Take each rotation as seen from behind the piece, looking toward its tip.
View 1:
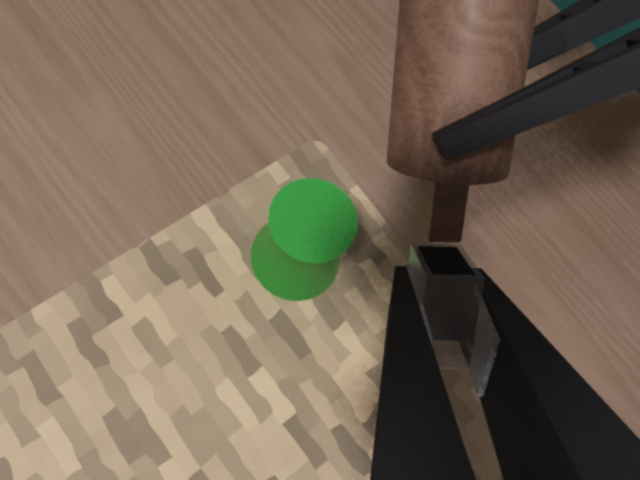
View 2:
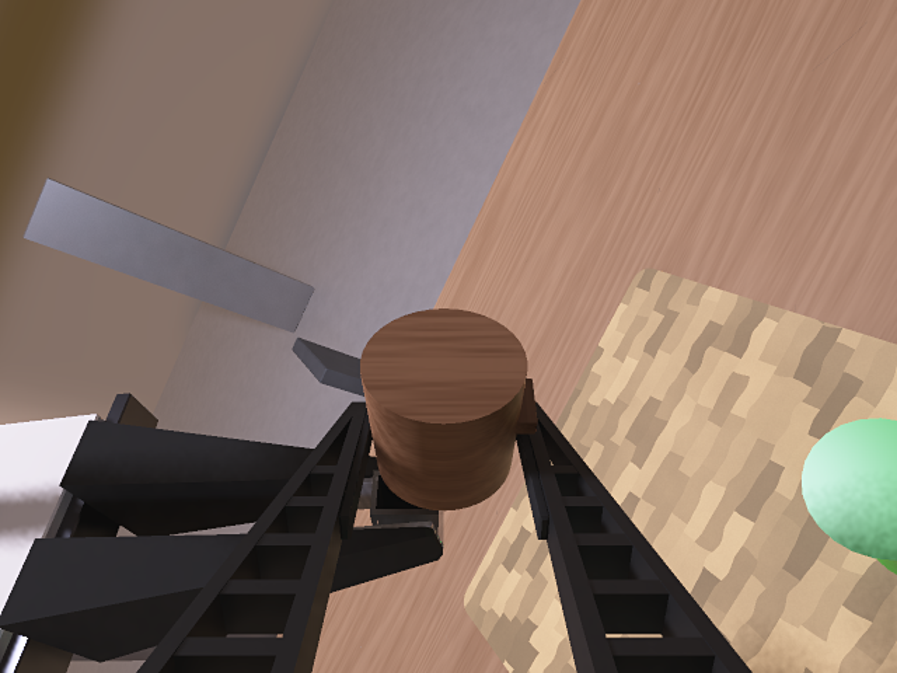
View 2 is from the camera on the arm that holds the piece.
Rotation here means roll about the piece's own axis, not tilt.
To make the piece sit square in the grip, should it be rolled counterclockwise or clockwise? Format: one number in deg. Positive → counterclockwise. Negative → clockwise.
0
